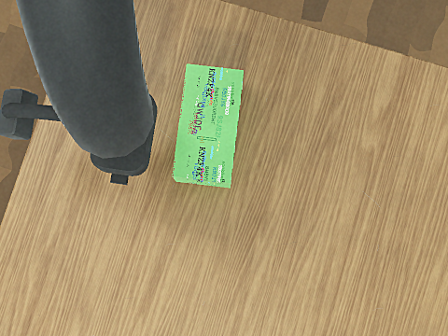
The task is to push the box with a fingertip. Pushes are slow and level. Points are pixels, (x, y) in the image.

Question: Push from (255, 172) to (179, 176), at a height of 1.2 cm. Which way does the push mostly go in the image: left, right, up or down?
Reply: left

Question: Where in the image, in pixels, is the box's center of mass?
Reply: (209, 127)

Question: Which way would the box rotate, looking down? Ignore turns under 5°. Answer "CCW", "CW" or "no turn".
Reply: CW
